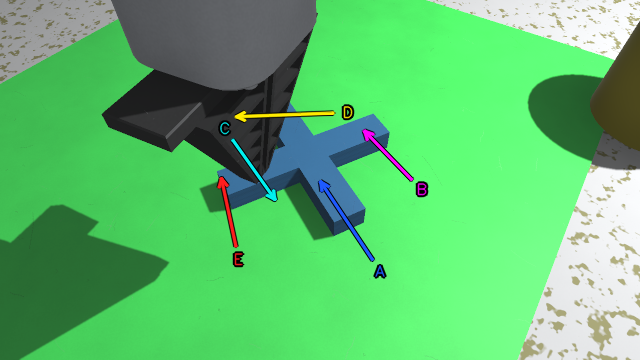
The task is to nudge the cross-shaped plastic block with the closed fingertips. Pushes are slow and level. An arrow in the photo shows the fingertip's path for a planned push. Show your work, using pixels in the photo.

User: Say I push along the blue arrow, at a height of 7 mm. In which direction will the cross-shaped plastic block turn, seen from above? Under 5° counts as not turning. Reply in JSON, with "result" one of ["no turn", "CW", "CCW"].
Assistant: Center of mass: (306, 158)
Path: (372, 259) to (320, 181)
Looking along the push, its line passes 1 mm left of the center of mass.
That leaves almost no lever to turn it.
Answer: {"result": "no turn"}
